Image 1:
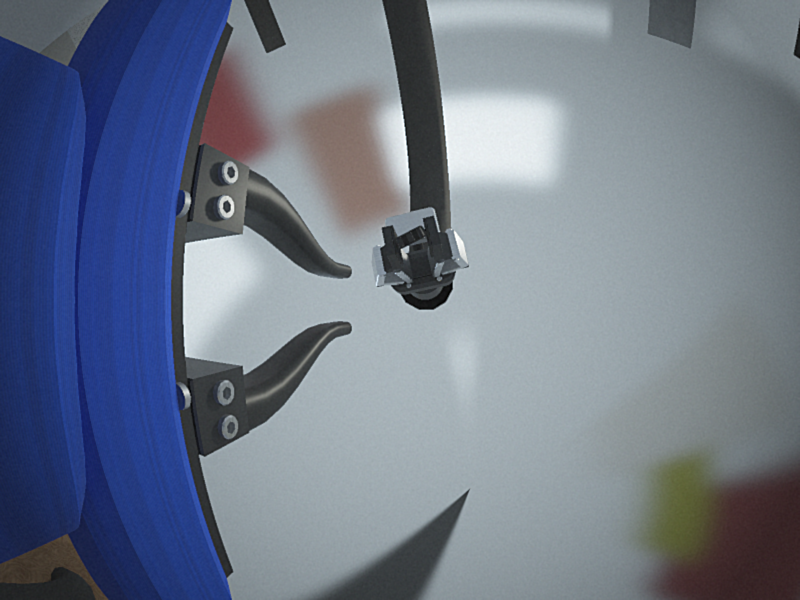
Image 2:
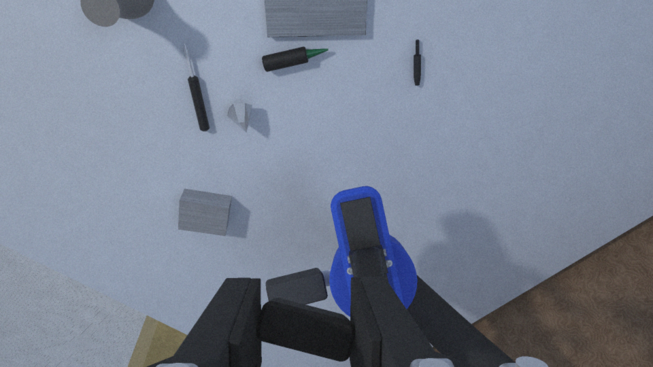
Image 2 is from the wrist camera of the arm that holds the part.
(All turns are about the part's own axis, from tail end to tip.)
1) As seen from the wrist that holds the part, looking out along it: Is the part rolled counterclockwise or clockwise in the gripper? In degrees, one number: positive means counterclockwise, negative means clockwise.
-14.7
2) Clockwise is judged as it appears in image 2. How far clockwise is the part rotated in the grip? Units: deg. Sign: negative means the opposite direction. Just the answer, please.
14.7
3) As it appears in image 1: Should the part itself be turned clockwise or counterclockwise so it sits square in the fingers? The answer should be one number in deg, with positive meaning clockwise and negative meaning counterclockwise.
14.7
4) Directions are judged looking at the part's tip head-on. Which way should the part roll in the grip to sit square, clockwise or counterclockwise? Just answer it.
Clockwise
